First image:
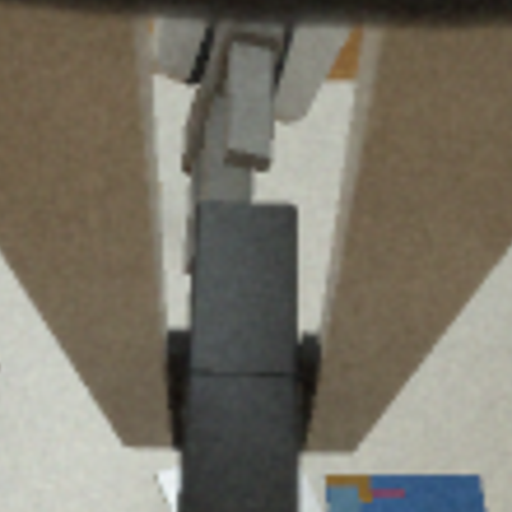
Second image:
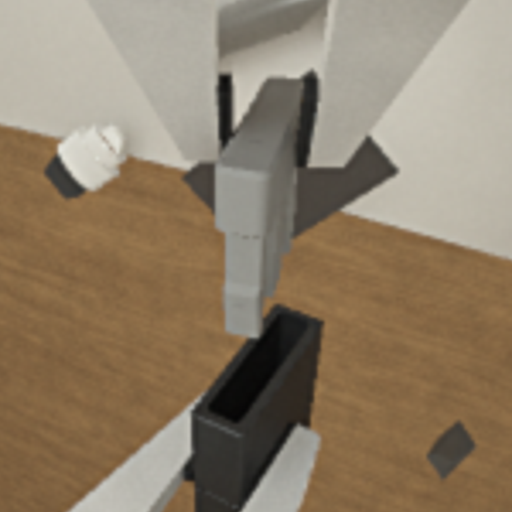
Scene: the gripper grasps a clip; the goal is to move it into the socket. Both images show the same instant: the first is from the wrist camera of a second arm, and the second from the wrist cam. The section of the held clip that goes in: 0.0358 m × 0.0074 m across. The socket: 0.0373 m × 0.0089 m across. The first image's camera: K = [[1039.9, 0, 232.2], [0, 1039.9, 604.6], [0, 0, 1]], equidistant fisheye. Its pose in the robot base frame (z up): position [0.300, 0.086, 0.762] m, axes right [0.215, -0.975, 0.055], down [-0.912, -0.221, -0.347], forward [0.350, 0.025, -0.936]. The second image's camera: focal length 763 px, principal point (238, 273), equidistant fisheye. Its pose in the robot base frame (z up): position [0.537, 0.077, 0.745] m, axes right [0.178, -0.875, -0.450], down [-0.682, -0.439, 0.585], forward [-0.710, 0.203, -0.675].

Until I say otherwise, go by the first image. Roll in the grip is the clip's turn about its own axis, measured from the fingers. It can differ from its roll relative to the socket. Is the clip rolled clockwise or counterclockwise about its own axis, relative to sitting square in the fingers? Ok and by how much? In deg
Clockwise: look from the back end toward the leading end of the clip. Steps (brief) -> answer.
Across its leading end, its midline runs from (203, 215) to (246, 223)
Square in the fingers, that would run from (205, 212) to (244, 226)
So it's rolled about 13° clockwise
Answer: clockwise, 13°
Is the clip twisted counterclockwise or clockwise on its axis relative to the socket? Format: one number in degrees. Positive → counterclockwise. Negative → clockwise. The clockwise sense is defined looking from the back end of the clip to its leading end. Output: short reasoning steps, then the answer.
Across its leading end, its midline runs from (203, 215) to (246, 223)
Matched to the socket, that would run from (202, 219) to (247, 220)
So it's rolled about 14° counterclockwise
Answer: 14
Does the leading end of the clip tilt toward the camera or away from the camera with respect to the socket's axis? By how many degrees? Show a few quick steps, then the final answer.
Leading end at (225, 219)
30 mm back along its center line: (229, 103)
If it were straight, that would be at (229, 103)
The difference has a component of 0.0 px toward the camera
At about 3.97 px/mm, that's 0.0 / 3.97 = 0.0 mm
Its back end leans asin(0.0 / 30) = 0° that way
Answer: 0°
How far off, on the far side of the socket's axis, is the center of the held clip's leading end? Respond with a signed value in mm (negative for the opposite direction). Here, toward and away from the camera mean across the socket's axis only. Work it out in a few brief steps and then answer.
The first image: leading end at (225, 219), socket at (243, 295)
The second image: leading end at (260, 286), socket at (261, 363)
Let g be the gap along the axis, d the offset away from the first image's camera, and s the offset to the right in the first image
s ≈ -3.2 mm
In the first image it looks 12.7 mm out along the axis: 0.78 g - 0.62 d - 0.01 s = 12.7
In the second image it looks 17.2 mm out along the axis: 0.68 g + 0.66 d - 0.31 s = 17.2
Solving: g = 19.7 mm, d = 4.3 mm
Answer: 4.3
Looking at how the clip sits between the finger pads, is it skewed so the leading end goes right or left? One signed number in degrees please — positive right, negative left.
0
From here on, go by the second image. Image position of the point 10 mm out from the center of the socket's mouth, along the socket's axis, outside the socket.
(262, 333)
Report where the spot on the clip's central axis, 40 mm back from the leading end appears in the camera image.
(267, 127)
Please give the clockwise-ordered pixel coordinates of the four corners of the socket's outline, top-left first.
(280, 310), (312, 322), (239, 425), (204, 409)
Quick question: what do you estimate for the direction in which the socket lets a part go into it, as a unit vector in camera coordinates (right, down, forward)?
[-0.02, 0.76, 0.64]
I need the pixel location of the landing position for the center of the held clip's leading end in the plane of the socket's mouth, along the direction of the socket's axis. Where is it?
(257, 347)
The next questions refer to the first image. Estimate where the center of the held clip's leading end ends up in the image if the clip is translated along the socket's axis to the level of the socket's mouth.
(221, 311)
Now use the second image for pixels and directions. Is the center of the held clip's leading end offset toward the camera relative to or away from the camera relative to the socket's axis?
away
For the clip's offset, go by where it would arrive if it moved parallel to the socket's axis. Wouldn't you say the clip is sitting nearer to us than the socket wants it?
No
